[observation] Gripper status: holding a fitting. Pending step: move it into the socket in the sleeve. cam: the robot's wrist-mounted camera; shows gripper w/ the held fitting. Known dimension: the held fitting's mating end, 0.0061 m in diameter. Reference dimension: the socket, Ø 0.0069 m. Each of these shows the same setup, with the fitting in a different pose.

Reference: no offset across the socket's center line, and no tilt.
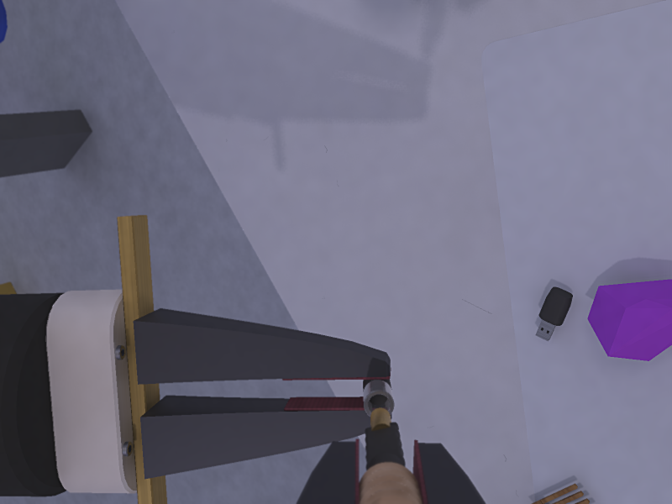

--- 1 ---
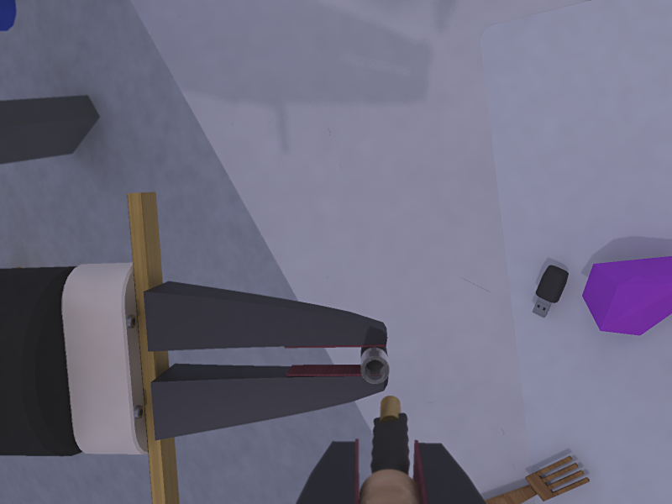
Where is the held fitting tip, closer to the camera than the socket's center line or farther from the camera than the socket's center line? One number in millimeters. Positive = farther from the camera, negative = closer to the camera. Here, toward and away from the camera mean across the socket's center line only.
4
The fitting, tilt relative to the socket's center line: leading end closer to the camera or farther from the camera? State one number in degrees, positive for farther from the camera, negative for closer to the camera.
-5
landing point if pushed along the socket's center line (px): (387, 380)

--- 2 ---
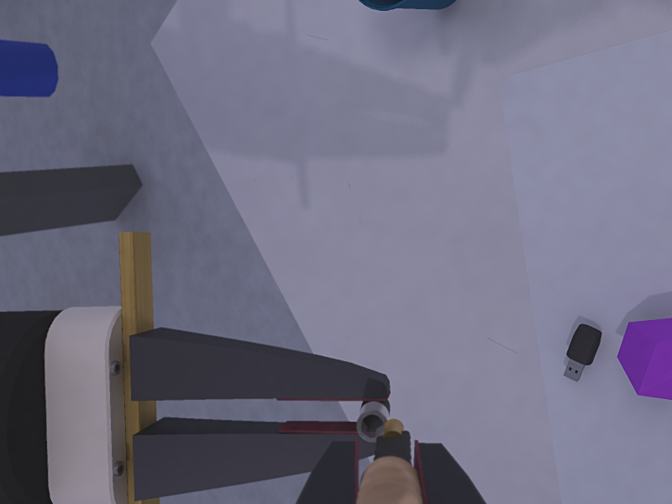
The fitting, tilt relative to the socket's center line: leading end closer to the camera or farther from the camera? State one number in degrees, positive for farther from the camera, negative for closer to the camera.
0
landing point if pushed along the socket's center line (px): (394, 427)

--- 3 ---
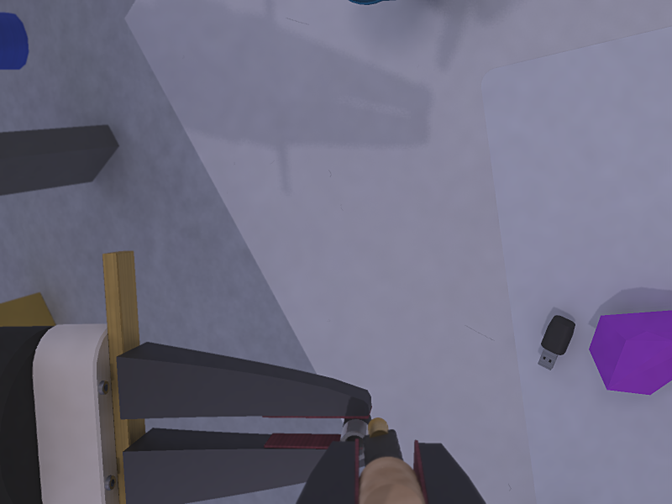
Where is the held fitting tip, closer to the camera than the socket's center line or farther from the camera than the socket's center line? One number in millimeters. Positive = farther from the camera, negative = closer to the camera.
-10
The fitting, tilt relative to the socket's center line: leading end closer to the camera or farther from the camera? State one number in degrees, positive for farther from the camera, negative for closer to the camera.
4
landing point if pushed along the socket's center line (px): (378, 416)

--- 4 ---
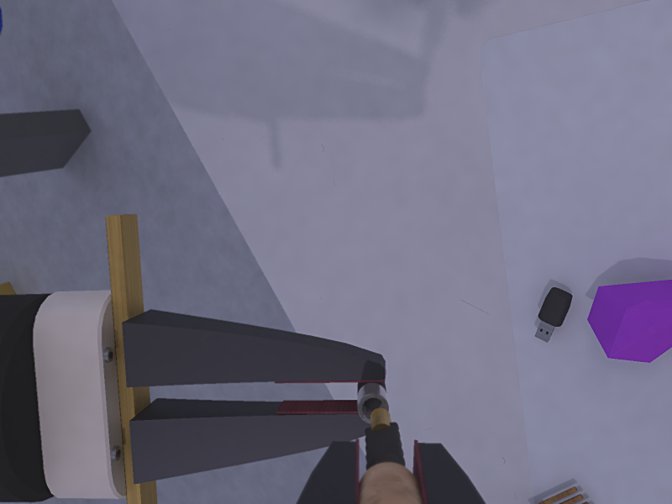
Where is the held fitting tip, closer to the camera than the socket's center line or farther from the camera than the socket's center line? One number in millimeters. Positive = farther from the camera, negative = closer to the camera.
1
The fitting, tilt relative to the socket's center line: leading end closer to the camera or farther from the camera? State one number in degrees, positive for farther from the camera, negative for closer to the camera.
0
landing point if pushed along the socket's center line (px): (379, 410)

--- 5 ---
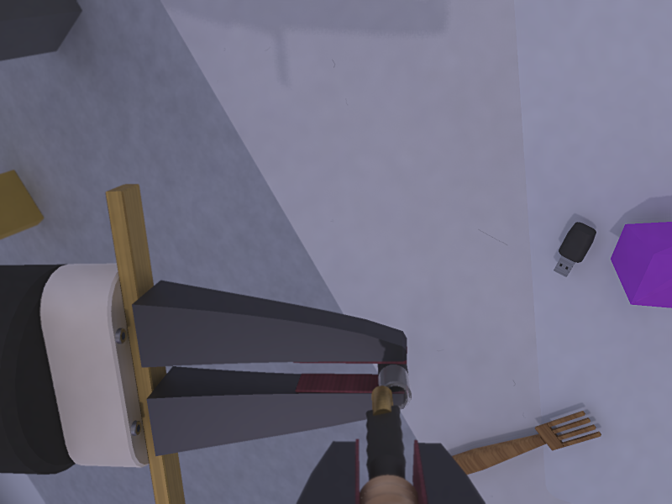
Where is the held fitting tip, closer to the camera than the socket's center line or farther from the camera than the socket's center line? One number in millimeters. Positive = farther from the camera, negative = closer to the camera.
-2
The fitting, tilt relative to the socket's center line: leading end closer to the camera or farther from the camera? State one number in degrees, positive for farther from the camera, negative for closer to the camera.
0
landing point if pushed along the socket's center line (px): (381, 390)
